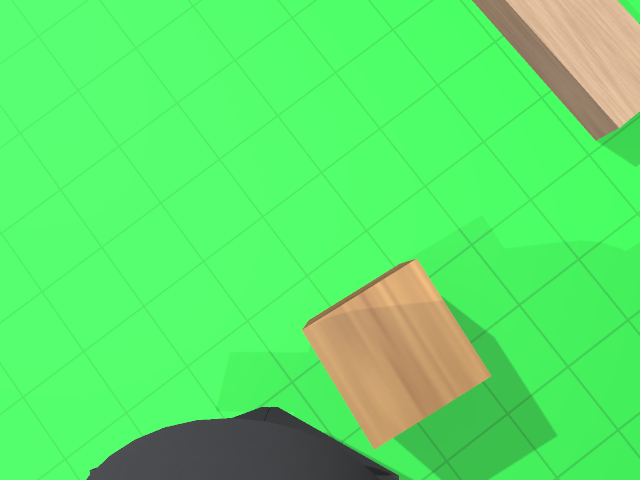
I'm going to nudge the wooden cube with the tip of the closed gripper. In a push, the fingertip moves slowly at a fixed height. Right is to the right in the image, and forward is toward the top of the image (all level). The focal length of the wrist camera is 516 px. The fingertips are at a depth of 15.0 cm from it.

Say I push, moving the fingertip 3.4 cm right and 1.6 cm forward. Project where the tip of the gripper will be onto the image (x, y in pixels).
[387, 366]

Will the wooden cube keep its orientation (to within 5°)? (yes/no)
no

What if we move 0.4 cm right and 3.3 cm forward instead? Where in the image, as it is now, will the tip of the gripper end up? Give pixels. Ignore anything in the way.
[285, 305]

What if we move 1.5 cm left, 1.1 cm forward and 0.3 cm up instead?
[218, 382]

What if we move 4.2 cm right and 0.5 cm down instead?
[413, 417]

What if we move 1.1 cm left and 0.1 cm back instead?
[232, 422]

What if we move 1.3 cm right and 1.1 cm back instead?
[316, 460]
